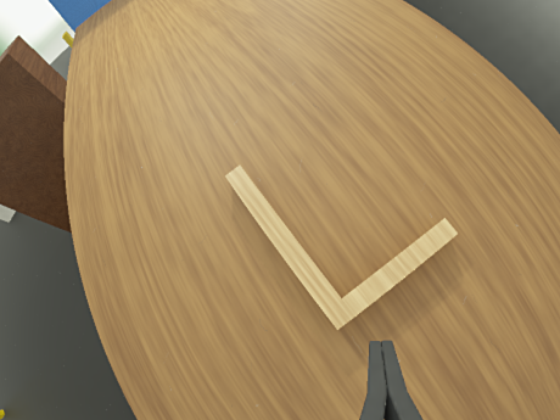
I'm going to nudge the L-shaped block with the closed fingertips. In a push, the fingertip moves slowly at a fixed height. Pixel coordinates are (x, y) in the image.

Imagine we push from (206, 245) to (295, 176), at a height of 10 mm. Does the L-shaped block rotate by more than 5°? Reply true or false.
true
